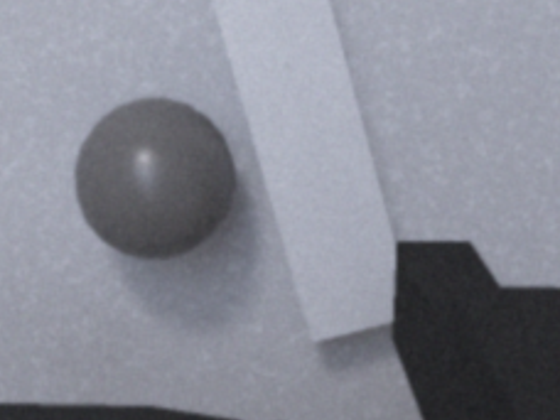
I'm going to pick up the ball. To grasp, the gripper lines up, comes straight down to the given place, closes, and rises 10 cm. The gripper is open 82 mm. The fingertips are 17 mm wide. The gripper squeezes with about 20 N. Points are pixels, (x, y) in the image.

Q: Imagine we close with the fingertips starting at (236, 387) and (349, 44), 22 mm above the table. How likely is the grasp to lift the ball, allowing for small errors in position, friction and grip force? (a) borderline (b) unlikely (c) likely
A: b
